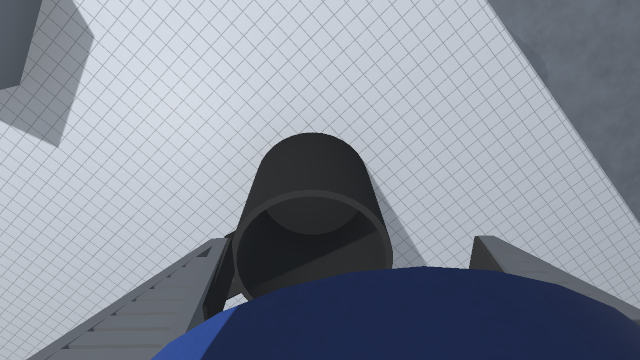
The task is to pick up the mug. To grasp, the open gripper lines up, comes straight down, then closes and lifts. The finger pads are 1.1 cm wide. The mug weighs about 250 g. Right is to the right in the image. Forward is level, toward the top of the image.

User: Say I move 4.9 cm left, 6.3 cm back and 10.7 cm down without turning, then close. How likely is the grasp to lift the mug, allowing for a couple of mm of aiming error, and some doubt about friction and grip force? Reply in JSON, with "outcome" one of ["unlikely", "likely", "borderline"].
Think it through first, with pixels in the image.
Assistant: Open fingertips: [193, 240] and [303, 239]
Their height above the table: 6.6 cm
Way in: clear.
The fingers overlap it by 2.9 cm from their tips.
Width at the pads: 0.3 cm
Once gripped, the pads press on it head-on.
Weight: about 250 g
Center of mass: [304, 217], 3.5 cm horizontally from the middle of where it's gripped
The pads can hold that.
Answer: {"outcome": "likely"}
